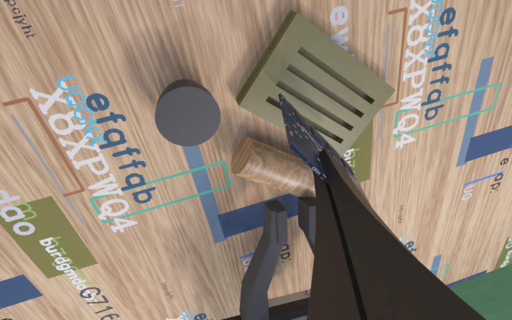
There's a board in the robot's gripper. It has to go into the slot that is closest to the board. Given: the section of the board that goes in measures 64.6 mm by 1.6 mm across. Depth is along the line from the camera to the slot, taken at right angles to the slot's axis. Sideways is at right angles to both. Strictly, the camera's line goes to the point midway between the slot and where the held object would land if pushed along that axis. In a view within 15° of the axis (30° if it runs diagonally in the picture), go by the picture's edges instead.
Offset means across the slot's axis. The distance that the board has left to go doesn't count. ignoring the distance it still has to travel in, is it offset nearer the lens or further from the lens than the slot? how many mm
nearer the lens, 1.5 mm
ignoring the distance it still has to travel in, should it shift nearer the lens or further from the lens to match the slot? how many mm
further from the lens, 1.5 mm
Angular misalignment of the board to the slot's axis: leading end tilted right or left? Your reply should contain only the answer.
Right
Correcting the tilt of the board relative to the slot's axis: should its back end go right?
Yes
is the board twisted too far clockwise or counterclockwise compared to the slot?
clockwise
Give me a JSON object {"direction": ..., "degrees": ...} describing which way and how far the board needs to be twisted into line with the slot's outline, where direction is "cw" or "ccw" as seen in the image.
{"direction": "ccw", "degrees": 12}
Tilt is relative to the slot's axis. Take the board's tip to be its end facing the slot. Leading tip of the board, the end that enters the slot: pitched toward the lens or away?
Away
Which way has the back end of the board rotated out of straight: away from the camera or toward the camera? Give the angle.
Toward the camera, 13°
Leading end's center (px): [315, 131]
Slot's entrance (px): [307, 121]
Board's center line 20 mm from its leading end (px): [321, 145]
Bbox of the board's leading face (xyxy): [279, 94, 347, 164]
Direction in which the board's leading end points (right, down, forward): [0.00, -0.47, 0.88]
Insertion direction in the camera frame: [-0.26, -0.51, 0.82]
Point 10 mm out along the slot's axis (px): [314, 128]
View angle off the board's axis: 25 deg
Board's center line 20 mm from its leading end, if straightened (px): [330, 146]
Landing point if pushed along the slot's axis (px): [305, 120]
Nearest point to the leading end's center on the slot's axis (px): [317, 132]
